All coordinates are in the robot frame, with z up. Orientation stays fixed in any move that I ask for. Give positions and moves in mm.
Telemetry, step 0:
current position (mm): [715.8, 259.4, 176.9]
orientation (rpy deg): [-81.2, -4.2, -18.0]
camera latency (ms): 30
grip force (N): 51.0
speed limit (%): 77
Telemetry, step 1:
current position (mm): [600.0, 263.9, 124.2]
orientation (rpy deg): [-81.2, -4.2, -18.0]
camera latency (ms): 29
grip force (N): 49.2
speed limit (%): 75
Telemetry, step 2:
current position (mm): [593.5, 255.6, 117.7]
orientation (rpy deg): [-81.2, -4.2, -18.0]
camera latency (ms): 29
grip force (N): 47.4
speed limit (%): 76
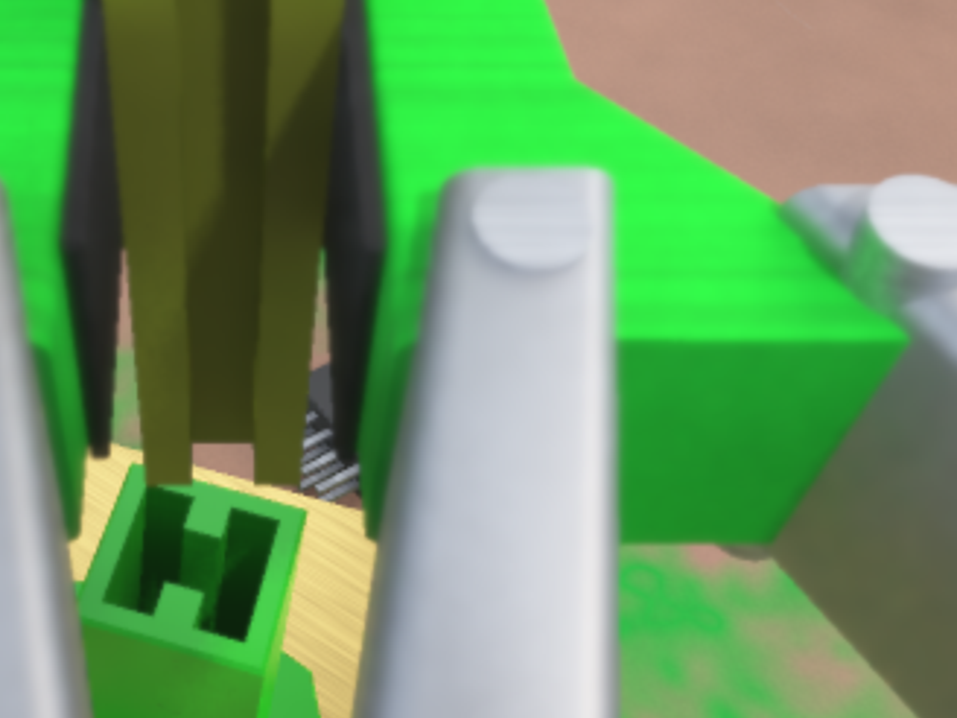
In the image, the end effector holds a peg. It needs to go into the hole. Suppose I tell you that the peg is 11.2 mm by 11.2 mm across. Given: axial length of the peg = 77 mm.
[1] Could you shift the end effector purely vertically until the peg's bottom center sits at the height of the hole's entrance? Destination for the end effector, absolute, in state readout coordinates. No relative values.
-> [593.5, 255.6, 97.1]

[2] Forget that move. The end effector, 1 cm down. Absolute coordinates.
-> [593.5, 255.6, 107.7]

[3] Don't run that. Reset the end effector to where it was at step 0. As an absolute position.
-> [715.8, 259.4, 176.9]
